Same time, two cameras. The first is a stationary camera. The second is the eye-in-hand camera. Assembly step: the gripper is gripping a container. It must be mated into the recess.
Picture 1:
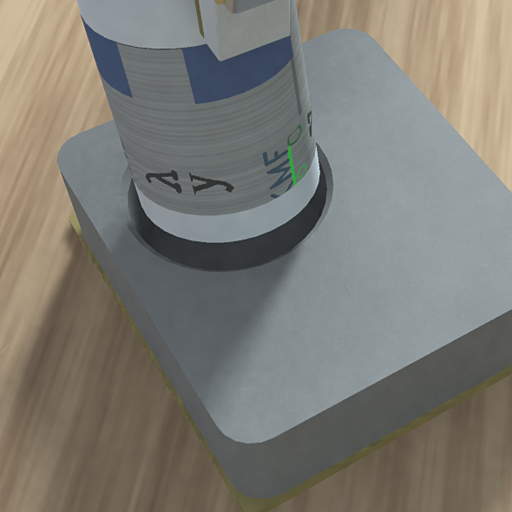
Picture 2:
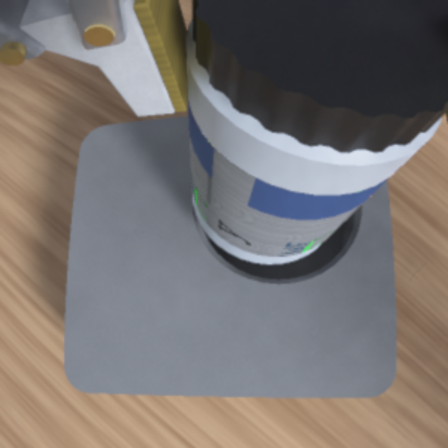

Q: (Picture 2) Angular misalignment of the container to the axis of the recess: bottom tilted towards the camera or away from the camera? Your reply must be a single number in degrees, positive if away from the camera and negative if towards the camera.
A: 0
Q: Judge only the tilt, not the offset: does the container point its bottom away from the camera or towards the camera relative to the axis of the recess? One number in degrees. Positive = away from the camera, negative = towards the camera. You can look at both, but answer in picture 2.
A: 0
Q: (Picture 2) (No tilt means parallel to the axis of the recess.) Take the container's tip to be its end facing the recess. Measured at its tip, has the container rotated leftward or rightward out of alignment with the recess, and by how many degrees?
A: Leftward, 9°
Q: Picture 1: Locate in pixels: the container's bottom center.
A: (230, 184)
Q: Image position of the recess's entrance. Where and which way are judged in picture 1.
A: (227, 186)
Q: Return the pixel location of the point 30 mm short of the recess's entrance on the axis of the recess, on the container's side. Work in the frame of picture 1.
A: (215, 114)
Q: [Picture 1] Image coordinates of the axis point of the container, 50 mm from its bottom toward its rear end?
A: (197, 37)
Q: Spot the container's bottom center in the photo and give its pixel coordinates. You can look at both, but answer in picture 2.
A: (266, 194)
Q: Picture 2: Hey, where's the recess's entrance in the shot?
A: (277, 200)
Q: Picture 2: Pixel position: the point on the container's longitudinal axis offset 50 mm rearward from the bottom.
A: (295, 122)
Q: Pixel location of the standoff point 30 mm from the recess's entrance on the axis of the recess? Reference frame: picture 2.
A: (279, 164)
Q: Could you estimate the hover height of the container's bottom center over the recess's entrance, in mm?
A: 5.2 mm
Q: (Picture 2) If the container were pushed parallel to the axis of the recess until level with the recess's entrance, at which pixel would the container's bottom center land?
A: (266, 200)
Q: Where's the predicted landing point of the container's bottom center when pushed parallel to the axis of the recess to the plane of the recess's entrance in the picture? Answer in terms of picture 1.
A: (232, 195)
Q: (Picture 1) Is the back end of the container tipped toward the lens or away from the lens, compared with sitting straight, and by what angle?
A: Away from the lens, 8°
